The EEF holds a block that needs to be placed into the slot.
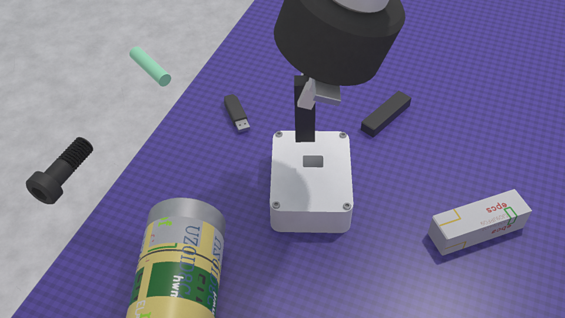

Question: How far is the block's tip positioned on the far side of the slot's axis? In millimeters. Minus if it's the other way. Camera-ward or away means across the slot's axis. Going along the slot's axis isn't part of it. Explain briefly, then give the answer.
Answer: Tip at (305, 137), slot at (313, 161)
Gap along the axis ≈ 35.3 mm
Pushed straight in, it lands at (304, 165)
Its miss has a component of 4.1 px to the near side
Scale that way ≈ 0.85 px/mm
Offset = 4.1 / 0.85 = 4.8 mm
=> -4.8
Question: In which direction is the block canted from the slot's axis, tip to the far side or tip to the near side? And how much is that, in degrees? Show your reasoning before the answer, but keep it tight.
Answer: Tip at (305, 137)
50 mm back along its center line: (304, 92)
If it were straight, that would be at (306, 94)
The difference has a component of 1.1 px to the far side
At about 0.87 px/mm, that's 1.1 / 0.87 = 1.3 mm
Its top leans asin(1.3 / 50) = 1° that way, so its tip points to the near side
=> 1° to the near side
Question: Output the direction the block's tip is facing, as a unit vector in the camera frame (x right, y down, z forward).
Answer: [0.03, 0.68, 0.74]
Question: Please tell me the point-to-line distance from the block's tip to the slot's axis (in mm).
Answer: 9.1
